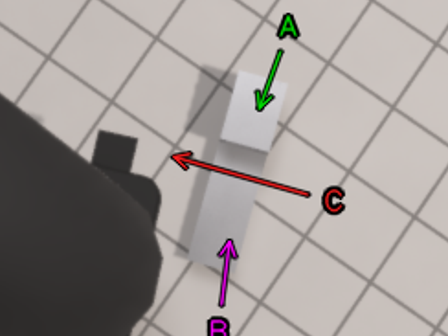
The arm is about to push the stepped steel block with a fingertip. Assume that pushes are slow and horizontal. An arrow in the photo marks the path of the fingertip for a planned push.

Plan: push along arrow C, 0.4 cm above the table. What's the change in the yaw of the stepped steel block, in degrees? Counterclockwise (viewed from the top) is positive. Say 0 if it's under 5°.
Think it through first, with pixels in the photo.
The push goes from (307, 194) to (174, 156).
In the photo, it goes mostly left.
The center of mass is at (242, 150).
The push's line passes below the center of mass.
Pushing left, below the center of mass, turns it clockwise.
Answer: -55
